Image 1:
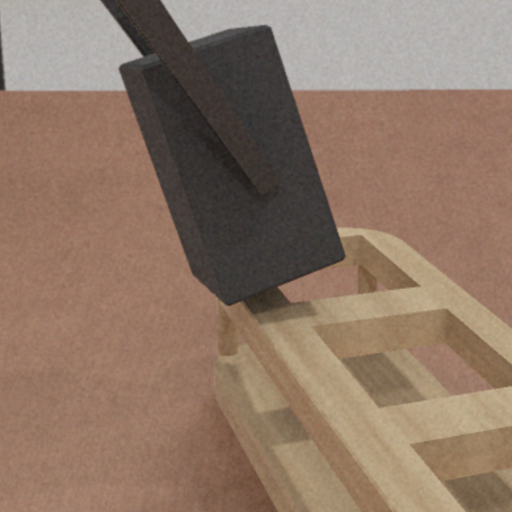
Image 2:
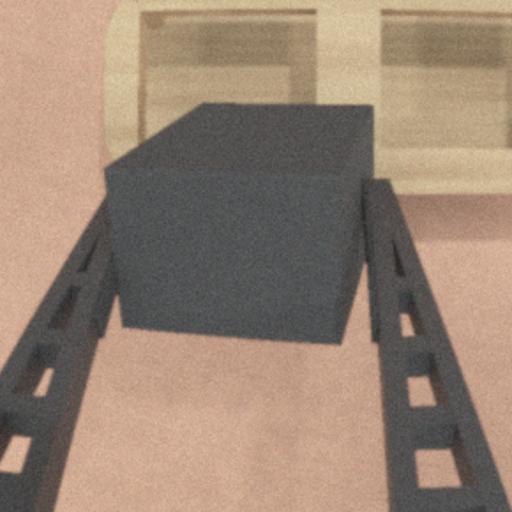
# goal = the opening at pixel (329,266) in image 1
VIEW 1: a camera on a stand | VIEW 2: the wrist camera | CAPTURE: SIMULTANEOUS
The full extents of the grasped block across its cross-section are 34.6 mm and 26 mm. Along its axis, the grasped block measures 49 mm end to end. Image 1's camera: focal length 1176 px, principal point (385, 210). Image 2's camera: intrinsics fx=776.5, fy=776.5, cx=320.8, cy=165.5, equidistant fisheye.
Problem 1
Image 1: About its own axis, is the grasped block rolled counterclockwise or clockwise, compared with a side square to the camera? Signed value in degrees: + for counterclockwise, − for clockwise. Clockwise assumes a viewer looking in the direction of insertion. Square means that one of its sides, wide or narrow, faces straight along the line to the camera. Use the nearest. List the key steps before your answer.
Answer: Across its leading end, its midline runs from (212, 290) to (319, 248)
Square to the camera, that would run from (210, 288) to (321, 250)
So it's rolled about 10° counterclockwise
Answer: 10
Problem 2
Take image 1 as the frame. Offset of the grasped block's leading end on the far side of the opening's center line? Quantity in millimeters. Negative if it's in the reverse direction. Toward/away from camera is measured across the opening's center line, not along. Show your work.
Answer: Leading end at (266, 269), opening at (329, 266)
Gap along the axis ≈ 6.1 mm
Pushed straight in, it lands at (266, 296)
Its miss has a component of 29.2 px closer to the camera
Scale that way ≈ 1.58 px/mm
Offset = 29.2 / 1.58 = 18.5 mm
Answer: -18.5
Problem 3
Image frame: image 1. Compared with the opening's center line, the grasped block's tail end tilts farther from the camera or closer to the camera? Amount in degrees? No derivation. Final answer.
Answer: 5° farther
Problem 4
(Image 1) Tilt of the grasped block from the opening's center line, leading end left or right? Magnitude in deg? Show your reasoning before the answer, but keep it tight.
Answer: Leading end at (266, 269)
20 mm back along its center line: (236, 180)
If it were straight, that would be at (264, 178)
The difference has a component of 29.2 px left
At about 4.86 px/mm, that's 29.2 / 4.86 = 6.0 mm
Its tail end leans asin(6.0 / 20) = 17° that way, so its leading end points right
Answer: 17° right
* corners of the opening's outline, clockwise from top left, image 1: (244, 247), (361, 234), (421, 286), (291, 302)
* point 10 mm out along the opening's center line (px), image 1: (329, 224)
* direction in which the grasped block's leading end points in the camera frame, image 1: [0.29, 0.93, 0.23]
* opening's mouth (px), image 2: (226, 77)
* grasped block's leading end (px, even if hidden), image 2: (289, 165)
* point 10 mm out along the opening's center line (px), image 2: (220, 72)
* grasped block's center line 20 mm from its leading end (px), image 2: (266, 196)
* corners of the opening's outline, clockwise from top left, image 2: (140, 10), (316, 8), (316, 148), (137, 147)
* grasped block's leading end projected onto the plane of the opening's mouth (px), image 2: (290, 165)
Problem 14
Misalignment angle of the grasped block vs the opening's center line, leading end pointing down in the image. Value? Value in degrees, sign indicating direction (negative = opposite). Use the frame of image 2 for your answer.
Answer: -15
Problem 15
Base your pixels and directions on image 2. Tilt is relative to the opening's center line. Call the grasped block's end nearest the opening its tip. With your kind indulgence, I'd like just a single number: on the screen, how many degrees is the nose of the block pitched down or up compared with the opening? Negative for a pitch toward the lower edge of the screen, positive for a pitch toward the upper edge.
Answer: +15°
